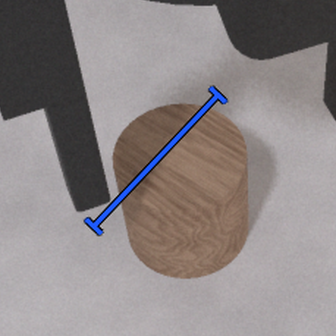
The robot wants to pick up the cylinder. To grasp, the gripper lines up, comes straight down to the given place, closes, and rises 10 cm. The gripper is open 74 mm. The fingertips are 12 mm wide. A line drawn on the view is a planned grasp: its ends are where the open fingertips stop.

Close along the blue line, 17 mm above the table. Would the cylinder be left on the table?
Yes
